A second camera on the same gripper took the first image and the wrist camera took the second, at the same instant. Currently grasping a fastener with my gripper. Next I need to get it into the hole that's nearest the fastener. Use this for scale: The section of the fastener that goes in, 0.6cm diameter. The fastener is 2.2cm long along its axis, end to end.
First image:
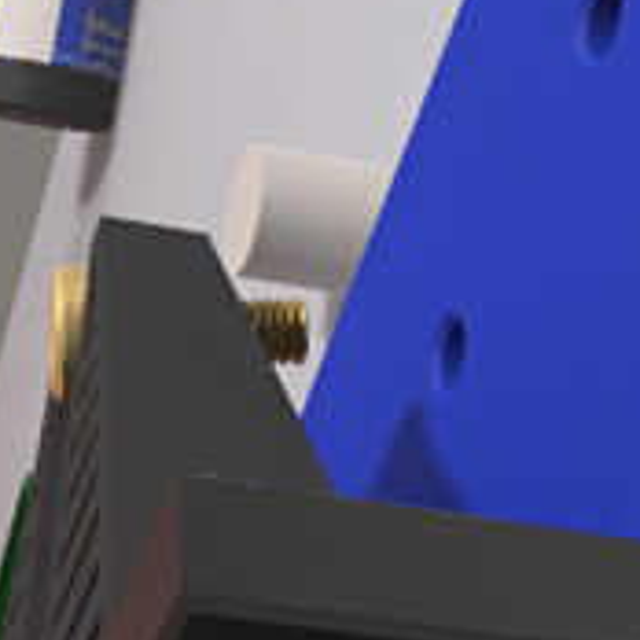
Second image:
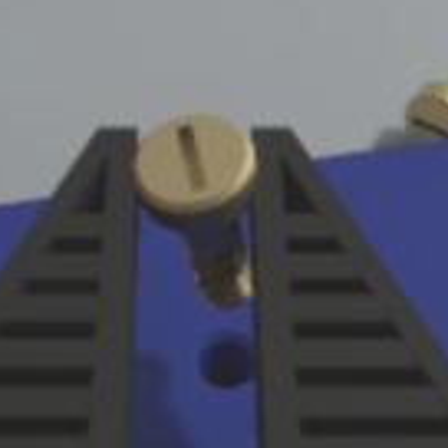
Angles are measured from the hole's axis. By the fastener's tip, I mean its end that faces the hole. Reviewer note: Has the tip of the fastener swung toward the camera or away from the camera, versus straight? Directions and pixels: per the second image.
The tip has swung 4.6° away from the camera.
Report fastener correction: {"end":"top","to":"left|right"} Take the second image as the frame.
{"end":"top","to":"right"}
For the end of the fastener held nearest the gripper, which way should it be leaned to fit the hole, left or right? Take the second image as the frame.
right
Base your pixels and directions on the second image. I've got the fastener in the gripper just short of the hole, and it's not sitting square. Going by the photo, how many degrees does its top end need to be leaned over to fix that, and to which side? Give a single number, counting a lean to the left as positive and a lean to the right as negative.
-9.8°
